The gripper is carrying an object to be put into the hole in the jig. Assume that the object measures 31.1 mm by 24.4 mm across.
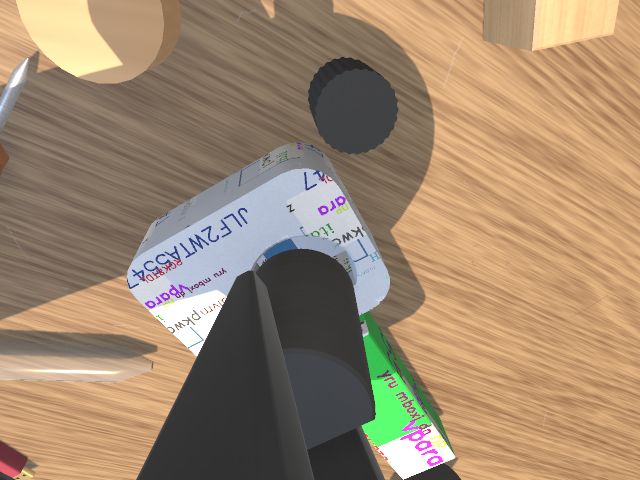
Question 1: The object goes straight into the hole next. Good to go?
Not yet. Swing the object's tail end 5° right and 9° to the far side, pivoting on its tip. Move the object 1.4 mm right and 1.2 mm to the near side. Then guide it straight in.

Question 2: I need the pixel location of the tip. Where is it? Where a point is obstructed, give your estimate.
[302, 296]

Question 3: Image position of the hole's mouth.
[305, 283]

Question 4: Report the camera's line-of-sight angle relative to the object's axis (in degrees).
29°

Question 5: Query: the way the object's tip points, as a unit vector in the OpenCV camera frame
[-0.01, -0.37, 0.93]

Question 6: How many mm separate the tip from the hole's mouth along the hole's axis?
4.1 mm

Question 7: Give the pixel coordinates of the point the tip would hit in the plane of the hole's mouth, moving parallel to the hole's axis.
[301, 287]

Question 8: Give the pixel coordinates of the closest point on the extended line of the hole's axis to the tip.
[306, 292]
